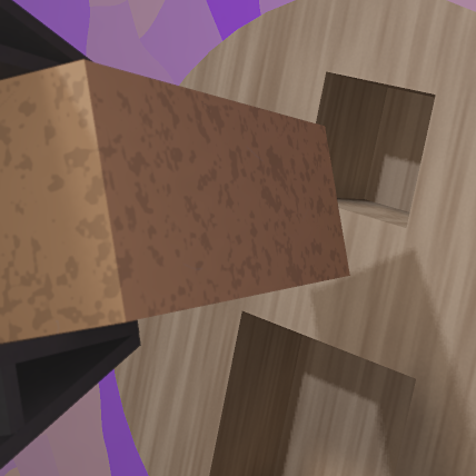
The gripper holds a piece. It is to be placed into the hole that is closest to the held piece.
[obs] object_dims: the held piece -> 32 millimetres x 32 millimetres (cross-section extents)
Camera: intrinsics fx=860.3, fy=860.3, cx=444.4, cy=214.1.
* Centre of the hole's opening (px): (365,147)
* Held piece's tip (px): (268,214)
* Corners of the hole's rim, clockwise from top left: (326,71), (435,94), (406,228), (300,196)
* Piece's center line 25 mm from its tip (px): (210,213)
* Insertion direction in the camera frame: [0.47, 0.01, 0.88]
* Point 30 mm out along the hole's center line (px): (292,138)
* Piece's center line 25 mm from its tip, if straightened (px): (181,213)
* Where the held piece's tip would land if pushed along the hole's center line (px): (372,214)
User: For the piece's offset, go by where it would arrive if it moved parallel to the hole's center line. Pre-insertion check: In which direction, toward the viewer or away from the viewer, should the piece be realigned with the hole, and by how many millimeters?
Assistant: Away from the viewer, 4 mm
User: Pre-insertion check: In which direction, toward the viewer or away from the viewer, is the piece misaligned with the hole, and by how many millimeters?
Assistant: Toward the viewer, 4 mm
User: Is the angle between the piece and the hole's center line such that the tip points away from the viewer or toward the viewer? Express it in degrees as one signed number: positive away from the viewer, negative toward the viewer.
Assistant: 14.8
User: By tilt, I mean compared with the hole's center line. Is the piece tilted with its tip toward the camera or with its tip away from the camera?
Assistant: It's tilted 14.8° with its tip away from the camera.
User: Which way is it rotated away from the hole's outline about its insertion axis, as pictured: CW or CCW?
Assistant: CCW
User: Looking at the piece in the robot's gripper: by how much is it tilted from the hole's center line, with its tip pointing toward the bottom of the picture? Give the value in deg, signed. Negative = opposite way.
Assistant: 0.9
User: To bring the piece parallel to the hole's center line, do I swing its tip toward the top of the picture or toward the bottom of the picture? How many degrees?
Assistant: Up, 0.9°
